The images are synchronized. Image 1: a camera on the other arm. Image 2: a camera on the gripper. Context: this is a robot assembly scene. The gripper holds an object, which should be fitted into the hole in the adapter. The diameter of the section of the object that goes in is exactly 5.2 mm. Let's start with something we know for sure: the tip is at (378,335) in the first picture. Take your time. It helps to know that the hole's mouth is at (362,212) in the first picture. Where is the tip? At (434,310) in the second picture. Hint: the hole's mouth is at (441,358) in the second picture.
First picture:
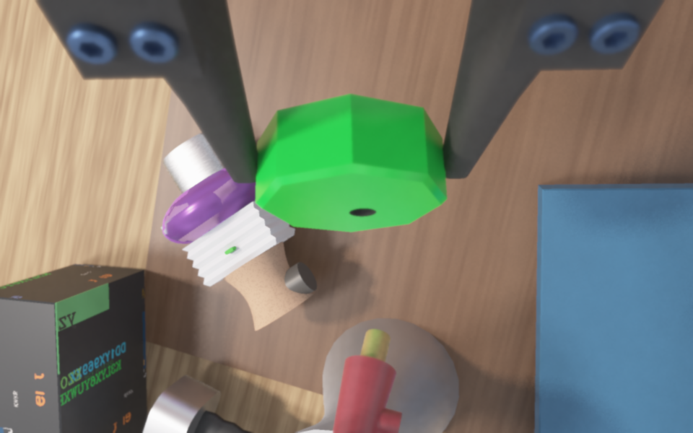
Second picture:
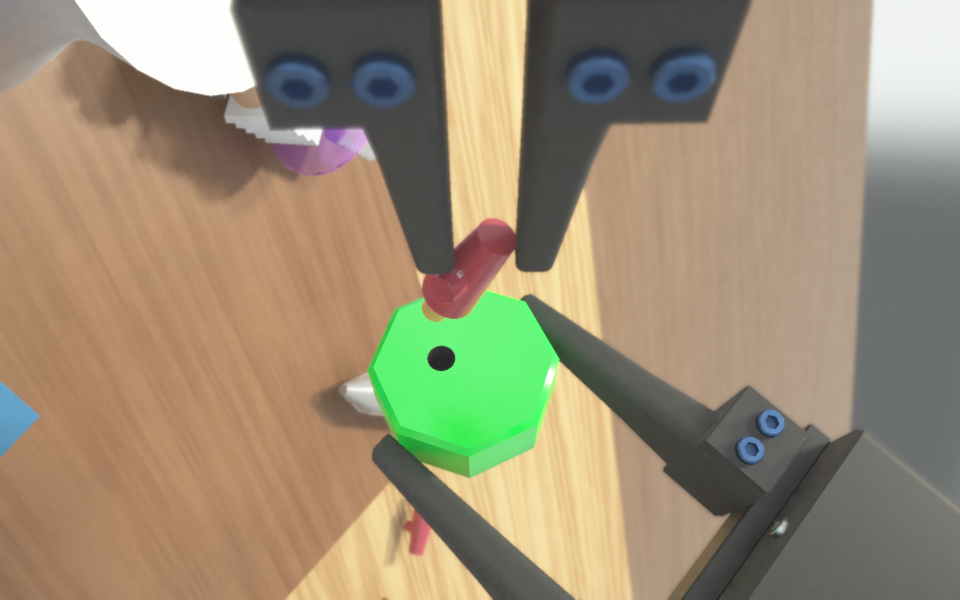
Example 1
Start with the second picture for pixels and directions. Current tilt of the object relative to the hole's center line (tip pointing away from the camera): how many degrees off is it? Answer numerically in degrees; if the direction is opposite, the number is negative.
+4
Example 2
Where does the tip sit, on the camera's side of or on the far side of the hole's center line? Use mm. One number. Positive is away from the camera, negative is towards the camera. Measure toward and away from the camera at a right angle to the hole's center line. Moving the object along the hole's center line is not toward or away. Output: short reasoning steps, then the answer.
The second picture: tip at (434,310), hole at (441,358)
The first picture: tip at (378,335), hole at (362,212)
Let g be the gap along the axis, d the offset away from the second picture's camera, and s the offset to the right in the second picture
s ≈ -0.4 mm
In the second picture it looks 9.1 mm out along the axis: 0.43 g + 0.9 d = 9.1
In the first picture it looks 25.7 mm out along the axis: 0.95 g + 0.23 d - 0.22 s = 25.7
Solving: g = 27.7 mm, d = -3.1 mm
Final answer: -3.1
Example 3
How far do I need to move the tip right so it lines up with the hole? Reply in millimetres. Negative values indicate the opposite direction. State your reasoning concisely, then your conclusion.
Tip at (434,310), hole at (441,358)
Gap along the axis ≈ 27.7 mm
Pushed straight in, it lands at (440,371)
Its miss has a component of 2.0 px left
Scale that way ≈ 4.59 px/mm
Offset = 2.0 / 4.59 = 0.4 mm
Final answer: +0.4
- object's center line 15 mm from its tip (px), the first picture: (361,403)
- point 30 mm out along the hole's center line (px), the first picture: (367,347)
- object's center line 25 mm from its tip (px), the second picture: (490,244)
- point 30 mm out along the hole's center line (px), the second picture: (434,289)
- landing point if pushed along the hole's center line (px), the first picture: (373,209)
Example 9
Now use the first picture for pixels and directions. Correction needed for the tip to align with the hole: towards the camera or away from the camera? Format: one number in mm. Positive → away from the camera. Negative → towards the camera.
+1.9
